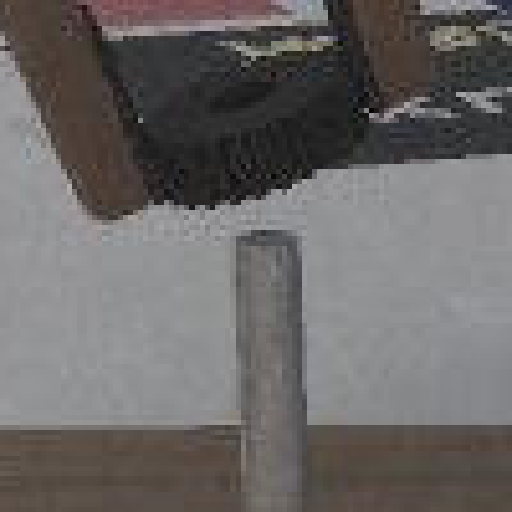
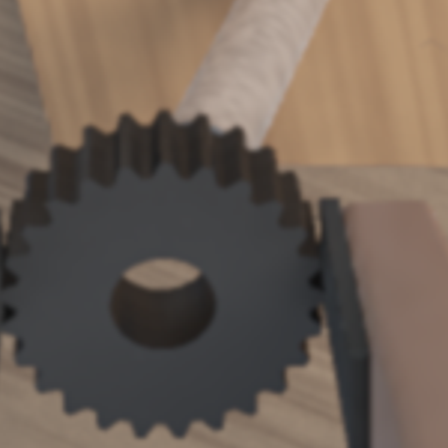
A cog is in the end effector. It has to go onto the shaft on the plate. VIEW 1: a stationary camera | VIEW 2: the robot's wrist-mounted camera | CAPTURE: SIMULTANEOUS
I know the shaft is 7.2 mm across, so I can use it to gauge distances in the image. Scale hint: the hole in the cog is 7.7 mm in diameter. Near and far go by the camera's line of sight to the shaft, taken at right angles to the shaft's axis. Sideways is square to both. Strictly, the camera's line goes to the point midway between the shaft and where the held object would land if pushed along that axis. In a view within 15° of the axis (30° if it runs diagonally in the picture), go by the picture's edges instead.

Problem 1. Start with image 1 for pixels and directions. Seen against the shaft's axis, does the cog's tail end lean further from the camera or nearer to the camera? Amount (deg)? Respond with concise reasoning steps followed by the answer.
If it were straight, the cog would be seen about 78° from end-on
It's seen about 72° from end-on
Its tail end leans 78 - 72 = 6° nearer to the camera, so its leading end points further from the camera
Answer: nearer, 6°

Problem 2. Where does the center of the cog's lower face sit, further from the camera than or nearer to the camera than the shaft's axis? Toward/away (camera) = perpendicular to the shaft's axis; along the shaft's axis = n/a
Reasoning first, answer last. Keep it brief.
Image 1: leading end at (266, 159), shaft at (266, 238)
Image 2: leading end at (161, 245), shaft at (201, 160)
Let g be the gap along the axis, d the offset away from image 1's camera, and s the offset to the right in image 1
s ≈ 0.3 mm
In image 1 it looks 8.3 mm out along the axis: 0.97 g + 0.23 d = 8.3
In image 2 it looks 7.0 mm out along the axis: 0.63 g + 0.76 d + 0.15 s = 7.0
Solving: g = 7.9 mm, d = 2.6 mm
Answer: further
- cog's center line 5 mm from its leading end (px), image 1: (249, 116)
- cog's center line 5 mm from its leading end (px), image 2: (162, 286)
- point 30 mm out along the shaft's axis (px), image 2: (68, 425)
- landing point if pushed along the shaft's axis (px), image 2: (192, 183)
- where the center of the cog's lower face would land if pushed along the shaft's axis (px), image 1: (268, 233)

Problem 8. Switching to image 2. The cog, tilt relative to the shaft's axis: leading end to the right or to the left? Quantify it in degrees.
left, 16°

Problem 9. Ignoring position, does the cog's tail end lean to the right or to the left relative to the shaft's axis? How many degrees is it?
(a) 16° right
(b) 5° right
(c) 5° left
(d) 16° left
a

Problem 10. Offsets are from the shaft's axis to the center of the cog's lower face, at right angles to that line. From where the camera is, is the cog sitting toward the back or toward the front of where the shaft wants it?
back
